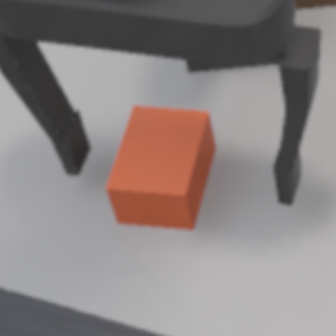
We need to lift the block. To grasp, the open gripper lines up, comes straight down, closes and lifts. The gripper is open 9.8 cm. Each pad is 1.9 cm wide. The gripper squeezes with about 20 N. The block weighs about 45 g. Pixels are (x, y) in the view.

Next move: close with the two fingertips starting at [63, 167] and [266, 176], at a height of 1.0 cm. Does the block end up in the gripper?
Yes.
